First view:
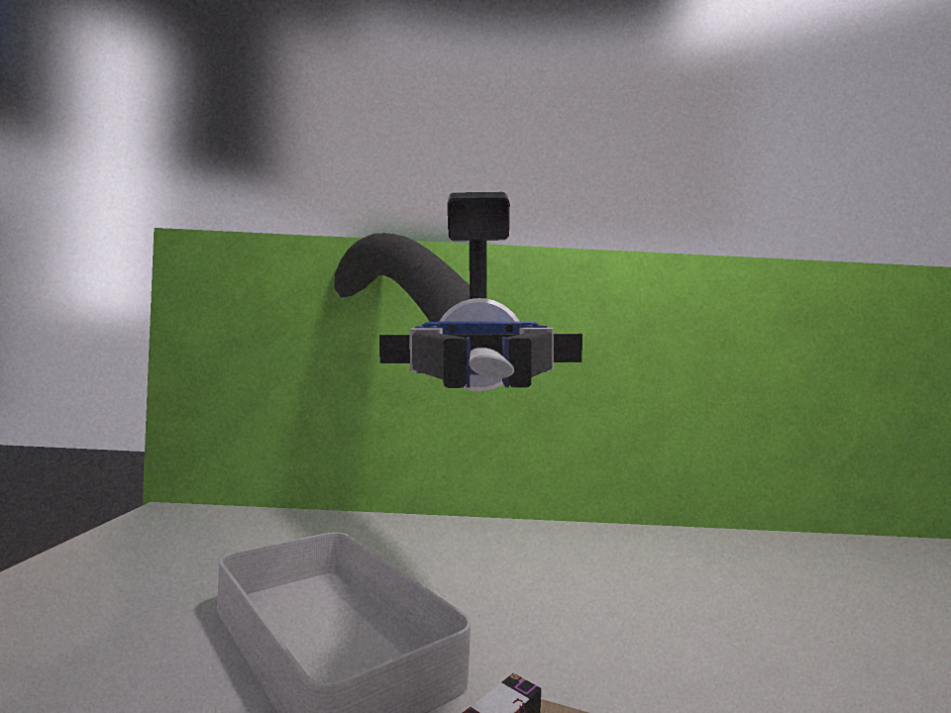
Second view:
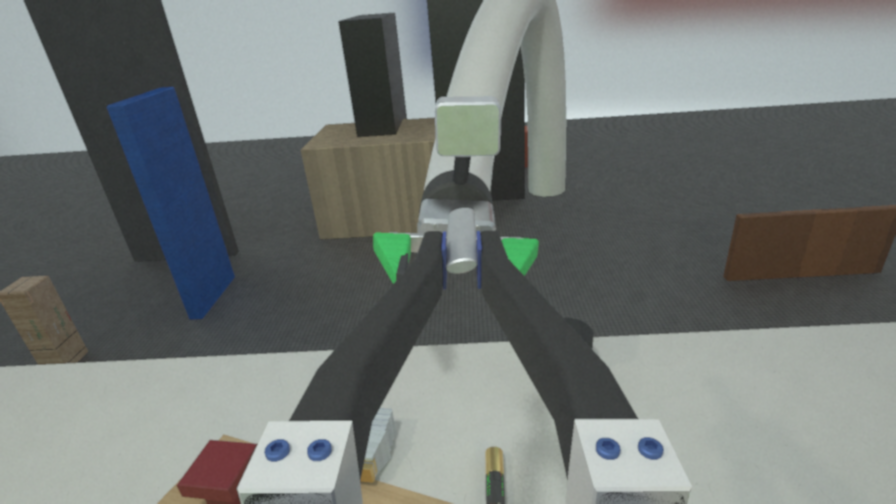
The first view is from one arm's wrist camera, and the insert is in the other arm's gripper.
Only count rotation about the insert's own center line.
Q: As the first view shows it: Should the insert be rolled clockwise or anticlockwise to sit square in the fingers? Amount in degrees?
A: anticlockwise, 11°
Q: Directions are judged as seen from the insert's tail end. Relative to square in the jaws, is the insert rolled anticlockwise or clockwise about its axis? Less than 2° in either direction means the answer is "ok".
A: anticlockwise
